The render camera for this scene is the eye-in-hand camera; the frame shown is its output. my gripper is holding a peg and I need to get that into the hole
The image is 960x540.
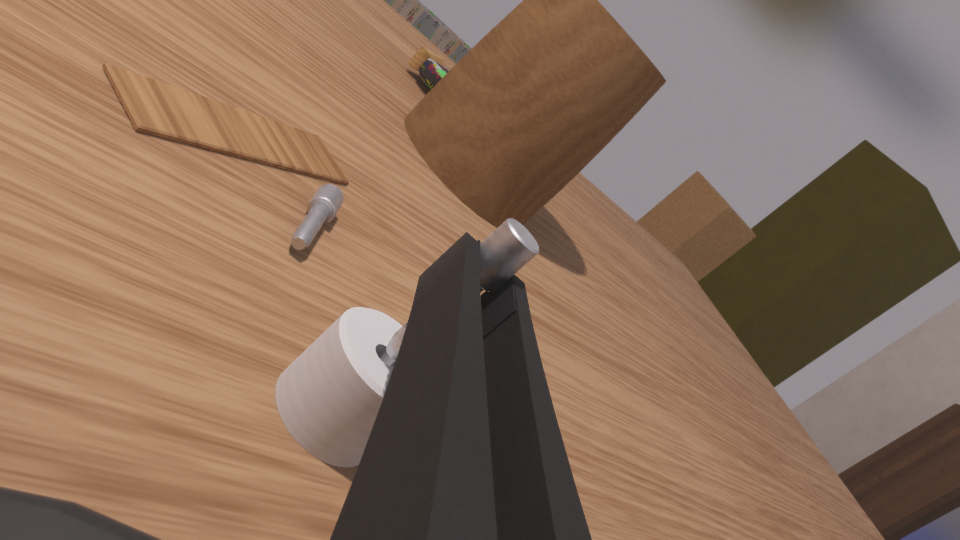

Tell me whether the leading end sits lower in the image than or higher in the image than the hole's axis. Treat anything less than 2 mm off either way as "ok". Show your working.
Leading end at [392, 353], hole at [386, 355]
Gap along the axis ≈ 2.9 mm
Pushed straight in, it lands at [384, 359]
Its miss has a component of 2.8 px toward the bottom of the picture
Scale that way ≈ 3.98 px/mm
Offset = 2.8 / 3.98 = 0.7 mm
Answer: ok
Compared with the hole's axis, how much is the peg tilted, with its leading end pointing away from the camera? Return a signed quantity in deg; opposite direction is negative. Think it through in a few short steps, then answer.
If it were straight, the peg would be seen about 61° from end-on
It's seen about 61° from end-on
Its tail end leans 61 - 61 = 0°
Answer: 0
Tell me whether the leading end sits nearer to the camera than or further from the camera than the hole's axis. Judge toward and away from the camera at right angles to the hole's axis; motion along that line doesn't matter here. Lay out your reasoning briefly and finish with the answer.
Leading end at [392, 353], hole at [386, 355]
Gap along the axis ≈ 2.9 mm
Pushed straight in, it lands at [384, 359]
Its miss has a component of 4.0 px nearer to the camera
Scale that way ≈ 2.03 px/mm
Offset = 4.0 / 2.03 = 2.0 mm
Answer: nearer
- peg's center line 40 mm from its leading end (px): [507, 249]
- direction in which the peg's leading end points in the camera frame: [-0.70, 0.63, 0.33]
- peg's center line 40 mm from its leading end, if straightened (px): [507, 249]
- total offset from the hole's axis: 2.1 mm
